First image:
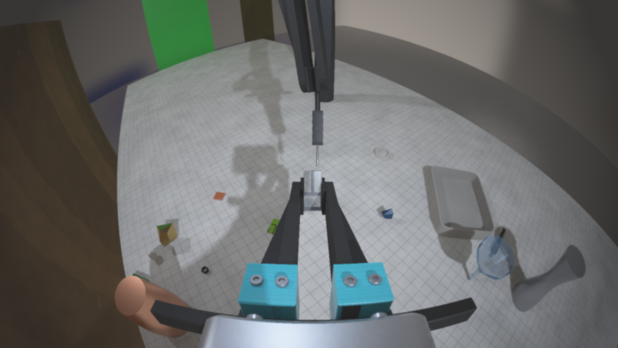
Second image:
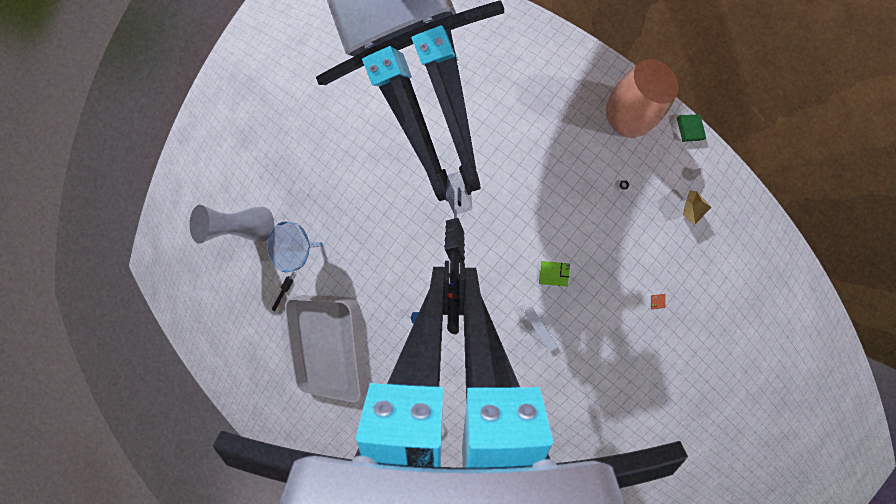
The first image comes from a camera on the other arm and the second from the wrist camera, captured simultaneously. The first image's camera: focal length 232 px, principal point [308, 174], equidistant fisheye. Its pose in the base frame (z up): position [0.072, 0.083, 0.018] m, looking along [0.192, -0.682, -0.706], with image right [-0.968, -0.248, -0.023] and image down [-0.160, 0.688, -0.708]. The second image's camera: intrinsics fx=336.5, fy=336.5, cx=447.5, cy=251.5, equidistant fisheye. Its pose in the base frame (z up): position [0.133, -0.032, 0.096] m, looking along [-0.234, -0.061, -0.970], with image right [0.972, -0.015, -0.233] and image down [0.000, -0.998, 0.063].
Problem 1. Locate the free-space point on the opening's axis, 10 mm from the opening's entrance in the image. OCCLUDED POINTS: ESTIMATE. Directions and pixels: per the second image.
[459, 214]

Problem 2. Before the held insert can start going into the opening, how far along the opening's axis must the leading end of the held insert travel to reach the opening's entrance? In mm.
2.5 mm

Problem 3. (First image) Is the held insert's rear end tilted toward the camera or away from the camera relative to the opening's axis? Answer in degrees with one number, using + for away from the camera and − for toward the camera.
0.2

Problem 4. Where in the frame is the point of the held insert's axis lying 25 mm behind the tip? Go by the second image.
[455, 242]

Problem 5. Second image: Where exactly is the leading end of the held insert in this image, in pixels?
[455, 211]

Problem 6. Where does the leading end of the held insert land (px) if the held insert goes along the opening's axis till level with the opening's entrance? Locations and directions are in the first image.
[317, 170]

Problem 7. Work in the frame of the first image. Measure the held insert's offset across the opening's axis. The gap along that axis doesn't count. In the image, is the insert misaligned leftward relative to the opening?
No

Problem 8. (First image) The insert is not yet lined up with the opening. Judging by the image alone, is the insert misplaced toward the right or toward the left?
Toward the right

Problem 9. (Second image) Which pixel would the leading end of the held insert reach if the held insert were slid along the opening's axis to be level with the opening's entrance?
[455, 208]

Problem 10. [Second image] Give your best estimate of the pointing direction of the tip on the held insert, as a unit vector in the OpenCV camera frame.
[0.03, -0.69, 0.72]

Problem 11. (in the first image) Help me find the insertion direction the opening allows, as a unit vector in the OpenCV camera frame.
[0.00, 1.00, 0.07]

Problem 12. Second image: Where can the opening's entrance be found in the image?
[459, 203]

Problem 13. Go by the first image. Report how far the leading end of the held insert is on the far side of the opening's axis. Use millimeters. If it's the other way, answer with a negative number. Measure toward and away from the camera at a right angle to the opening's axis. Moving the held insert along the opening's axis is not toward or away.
2.4

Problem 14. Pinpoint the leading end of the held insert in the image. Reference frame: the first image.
[317, 166]

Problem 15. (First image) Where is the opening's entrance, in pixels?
[312, 170]

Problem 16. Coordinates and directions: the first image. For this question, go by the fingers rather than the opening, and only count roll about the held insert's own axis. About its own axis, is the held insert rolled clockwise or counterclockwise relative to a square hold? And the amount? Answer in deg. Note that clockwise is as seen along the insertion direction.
Can't tell exactly from this view: somewhere between 5.0° counterclockwise and 47.0° counterclockwise. A closer look or another angle would help.

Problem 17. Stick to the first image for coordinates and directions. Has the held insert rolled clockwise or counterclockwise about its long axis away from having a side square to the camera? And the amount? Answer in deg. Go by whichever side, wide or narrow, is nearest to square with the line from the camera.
Can't tell exactly from this view: probably between 45.0° clockwise and 35.0° counterclockwise. I'd look again from closer, or from another side.

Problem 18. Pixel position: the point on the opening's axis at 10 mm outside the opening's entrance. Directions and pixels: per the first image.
[312, 154]

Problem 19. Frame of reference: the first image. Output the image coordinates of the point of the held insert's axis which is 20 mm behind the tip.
[317, 134]

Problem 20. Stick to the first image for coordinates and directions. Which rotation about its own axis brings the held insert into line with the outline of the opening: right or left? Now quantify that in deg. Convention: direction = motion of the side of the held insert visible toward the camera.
Unclear from this view: somewhere between 17.0° left and 25.0° right. A closer look or another angle would help.

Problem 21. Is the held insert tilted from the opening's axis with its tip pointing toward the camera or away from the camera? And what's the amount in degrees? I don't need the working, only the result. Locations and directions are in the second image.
0.3° toward

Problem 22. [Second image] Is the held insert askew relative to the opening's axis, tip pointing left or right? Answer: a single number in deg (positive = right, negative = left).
0.3
